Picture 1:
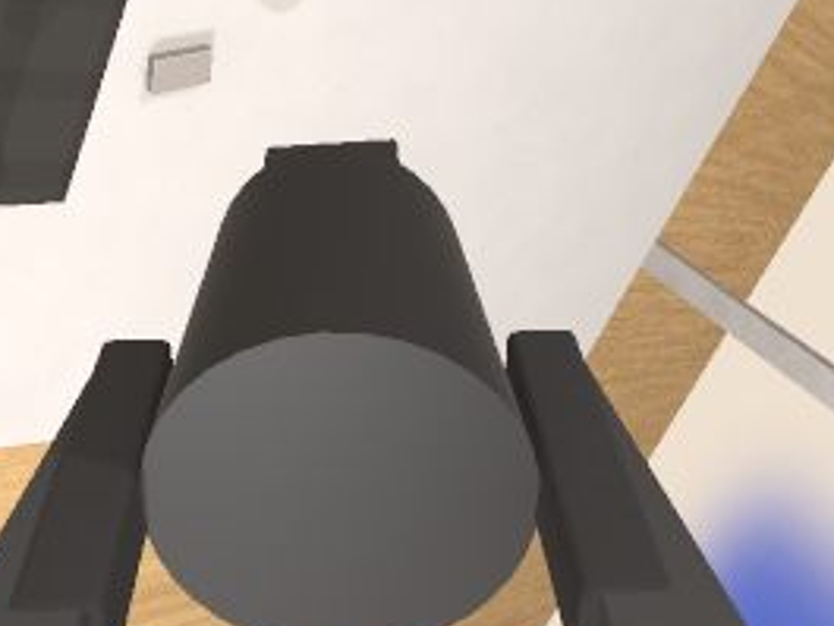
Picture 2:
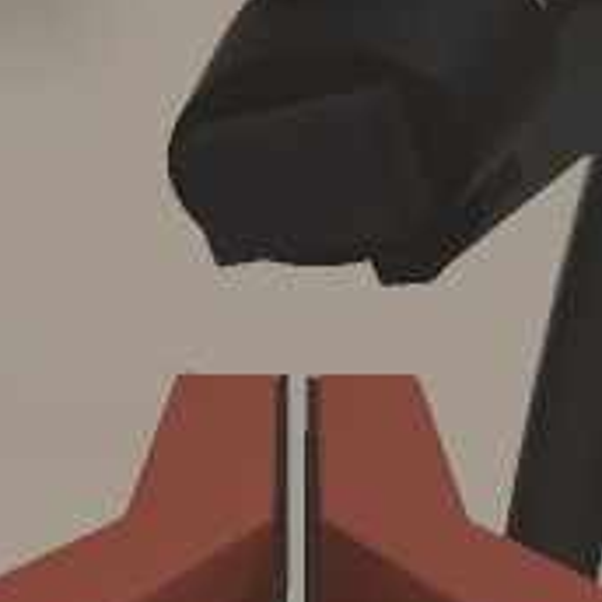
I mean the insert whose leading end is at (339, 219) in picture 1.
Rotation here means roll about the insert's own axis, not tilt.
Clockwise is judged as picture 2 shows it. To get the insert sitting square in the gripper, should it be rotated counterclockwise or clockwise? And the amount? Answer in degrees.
counterclockwise, 3°
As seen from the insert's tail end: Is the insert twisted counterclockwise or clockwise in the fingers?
counterclockwise
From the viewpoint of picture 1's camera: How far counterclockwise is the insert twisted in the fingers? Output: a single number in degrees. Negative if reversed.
3
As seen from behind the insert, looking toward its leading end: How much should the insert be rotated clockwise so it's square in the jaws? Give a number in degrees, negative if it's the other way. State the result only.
3
